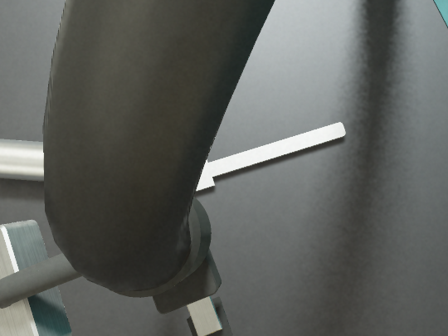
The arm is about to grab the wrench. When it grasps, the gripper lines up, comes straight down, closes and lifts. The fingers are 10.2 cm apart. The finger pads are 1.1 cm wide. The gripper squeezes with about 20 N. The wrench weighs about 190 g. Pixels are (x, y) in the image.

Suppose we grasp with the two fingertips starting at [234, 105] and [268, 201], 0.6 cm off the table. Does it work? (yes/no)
yes
